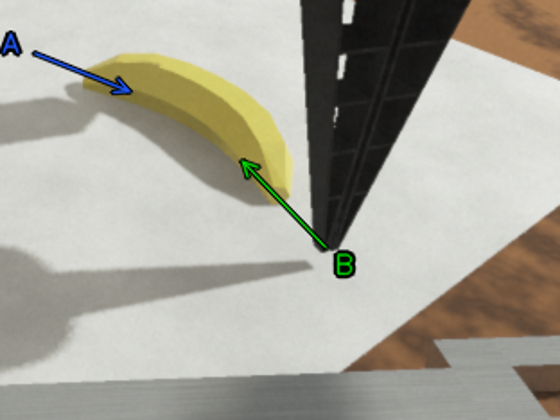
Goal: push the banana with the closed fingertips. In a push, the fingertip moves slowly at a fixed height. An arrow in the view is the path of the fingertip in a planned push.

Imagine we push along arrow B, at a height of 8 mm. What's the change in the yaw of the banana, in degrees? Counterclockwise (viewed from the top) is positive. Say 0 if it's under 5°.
0
